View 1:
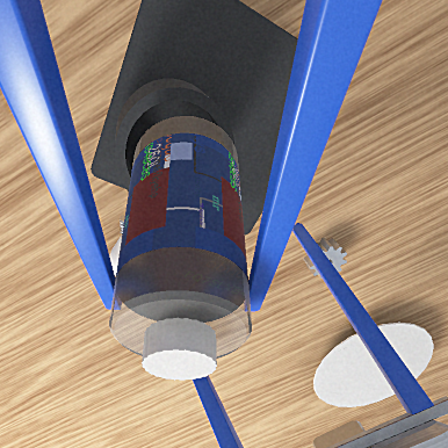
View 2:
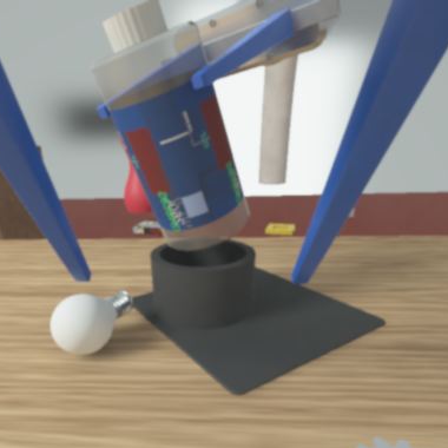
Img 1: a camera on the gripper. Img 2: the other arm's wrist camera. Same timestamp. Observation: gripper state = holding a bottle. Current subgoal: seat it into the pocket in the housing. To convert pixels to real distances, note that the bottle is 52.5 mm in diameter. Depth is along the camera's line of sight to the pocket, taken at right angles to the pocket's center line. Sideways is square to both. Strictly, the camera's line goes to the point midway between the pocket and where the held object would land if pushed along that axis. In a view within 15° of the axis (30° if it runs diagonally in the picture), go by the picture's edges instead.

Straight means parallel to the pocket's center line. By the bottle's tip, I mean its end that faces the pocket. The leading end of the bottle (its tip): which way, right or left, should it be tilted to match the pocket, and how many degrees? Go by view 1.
Left, 15°
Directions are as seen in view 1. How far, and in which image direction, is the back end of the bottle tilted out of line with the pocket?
15° to the left
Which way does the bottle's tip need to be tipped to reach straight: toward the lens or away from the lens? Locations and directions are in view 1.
Away from the lens, by 15°.
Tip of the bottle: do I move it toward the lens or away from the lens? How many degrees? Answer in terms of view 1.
Away from the lens, 15°
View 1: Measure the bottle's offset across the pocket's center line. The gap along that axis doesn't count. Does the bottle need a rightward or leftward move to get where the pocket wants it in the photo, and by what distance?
Leftward, 3.5 mm
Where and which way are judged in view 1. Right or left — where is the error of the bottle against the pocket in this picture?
Right
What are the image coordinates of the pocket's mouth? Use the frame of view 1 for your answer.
[175, 157]
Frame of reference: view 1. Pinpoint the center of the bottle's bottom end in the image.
[185, 163]
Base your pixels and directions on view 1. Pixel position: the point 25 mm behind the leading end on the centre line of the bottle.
[184, 197]
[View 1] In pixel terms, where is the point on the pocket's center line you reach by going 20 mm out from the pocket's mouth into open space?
[180, 168]
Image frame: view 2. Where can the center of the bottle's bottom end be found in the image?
[207, 227]
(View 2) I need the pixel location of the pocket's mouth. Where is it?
[202, 252]
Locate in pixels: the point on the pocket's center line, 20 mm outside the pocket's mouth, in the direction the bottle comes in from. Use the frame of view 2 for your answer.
[202, 220]
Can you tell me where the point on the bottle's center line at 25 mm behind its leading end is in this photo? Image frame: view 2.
[194, 190]
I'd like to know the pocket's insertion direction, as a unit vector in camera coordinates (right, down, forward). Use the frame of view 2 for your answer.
[0.03, 0.92, 0.39]
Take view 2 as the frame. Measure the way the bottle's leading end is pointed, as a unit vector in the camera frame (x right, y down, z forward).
[0.33, 0.77, 0.55]
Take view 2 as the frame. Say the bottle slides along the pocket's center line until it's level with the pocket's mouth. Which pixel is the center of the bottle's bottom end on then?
[208, 252]
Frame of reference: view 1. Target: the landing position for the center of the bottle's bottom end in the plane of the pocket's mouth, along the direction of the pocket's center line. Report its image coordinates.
[181, 155]
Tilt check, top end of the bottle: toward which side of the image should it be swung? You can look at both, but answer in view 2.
Right
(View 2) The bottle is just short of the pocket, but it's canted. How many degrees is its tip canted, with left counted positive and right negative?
-17°
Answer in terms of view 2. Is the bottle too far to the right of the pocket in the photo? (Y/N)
Y
